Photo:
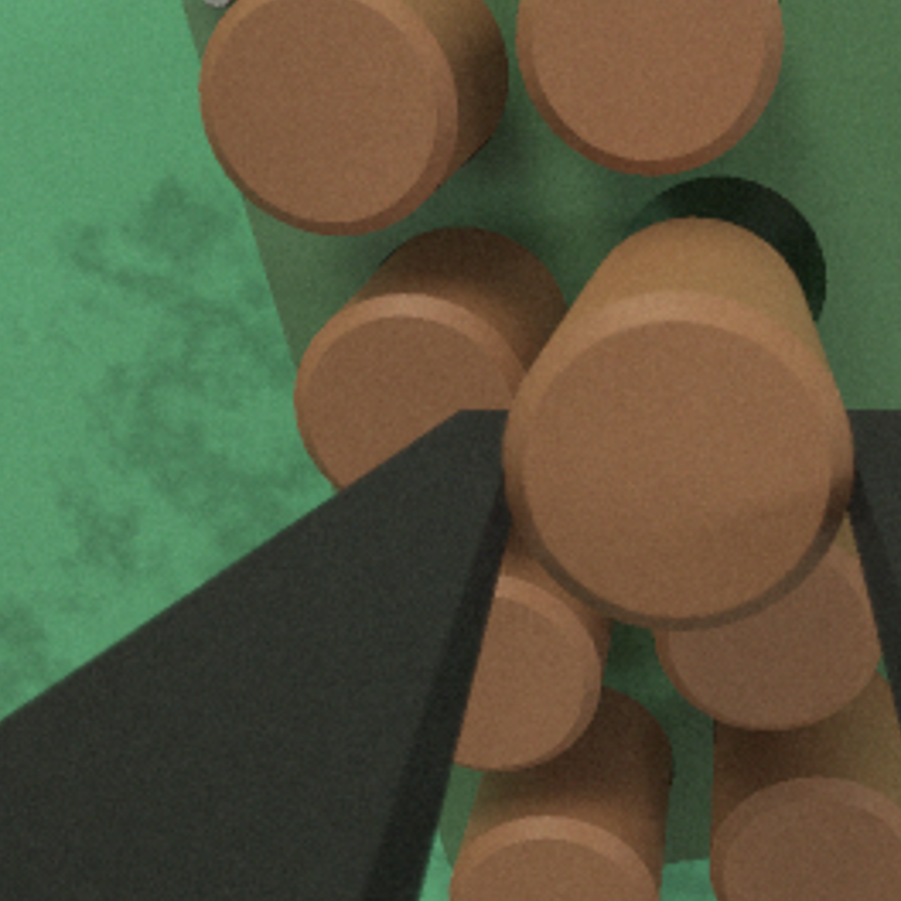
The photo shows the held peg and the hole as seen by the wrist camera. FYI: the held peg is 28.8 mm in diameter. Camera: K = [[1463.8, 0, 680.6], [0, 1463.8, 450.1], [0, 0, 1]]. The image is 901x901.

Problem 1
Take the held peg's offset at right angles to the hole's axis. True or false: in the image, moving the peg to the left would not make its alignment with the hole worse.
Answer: False
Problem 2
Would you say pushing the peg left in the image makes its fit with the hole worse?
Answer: Yes
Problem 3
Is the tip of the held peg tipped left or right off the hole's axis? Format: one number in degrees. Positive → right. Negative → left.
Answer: -0.8
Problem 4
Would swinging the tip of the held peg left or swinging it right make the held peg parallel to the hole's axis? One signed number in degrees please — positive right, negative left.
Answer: 0.8
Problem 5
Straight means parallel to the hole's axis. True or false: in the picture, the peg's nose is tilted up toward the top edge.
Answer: False
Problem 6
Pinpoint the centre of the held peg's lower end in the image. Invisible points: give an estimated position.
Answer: (694, 331)
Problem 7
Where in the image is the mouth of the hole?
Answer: (719, 283)
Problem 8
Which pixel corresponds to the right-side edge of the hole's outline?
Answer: (826, 284)
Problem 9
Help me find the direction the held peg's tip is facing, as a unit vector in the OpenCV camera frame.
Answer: [0.03, -0.25, 0.97]
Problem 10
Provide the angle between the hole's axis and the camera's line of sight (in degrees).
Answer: 14.7
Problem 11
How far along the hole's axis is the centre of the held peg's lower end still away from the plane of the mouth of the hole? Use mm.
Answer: Can't tell exactly from nearly end-on: probably 2 to 23 mm. A look from the side would help.
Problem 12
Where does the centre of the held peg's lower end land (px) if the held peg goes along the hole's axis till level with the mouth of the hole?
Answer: (699, 290)
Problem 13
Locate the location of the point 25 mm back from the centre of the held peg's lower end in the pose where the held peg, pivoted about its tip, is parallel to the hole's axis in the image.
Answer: (686, 396)
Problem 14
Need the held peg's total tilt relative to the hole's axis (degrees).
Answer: 6.9
